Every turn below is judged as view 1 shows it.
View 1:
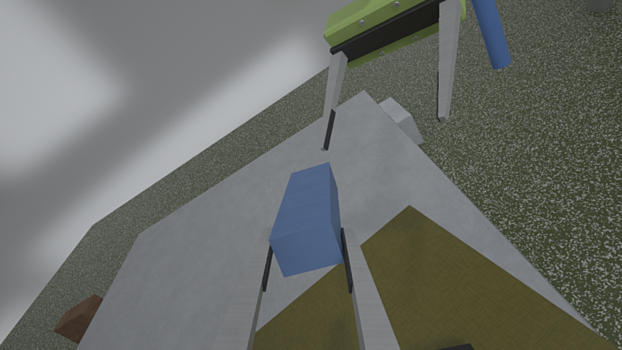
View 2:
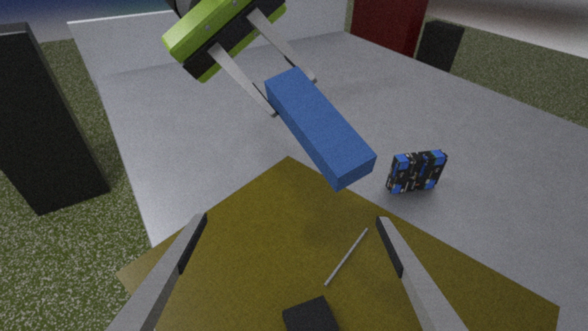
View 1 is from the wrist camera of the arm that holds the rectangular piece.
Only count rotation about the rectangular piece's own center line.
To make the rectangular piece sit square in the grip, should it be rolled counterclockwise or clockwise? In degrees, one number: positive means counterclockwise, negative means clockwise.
-19
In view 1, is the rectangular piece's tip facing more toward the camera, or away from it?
Away
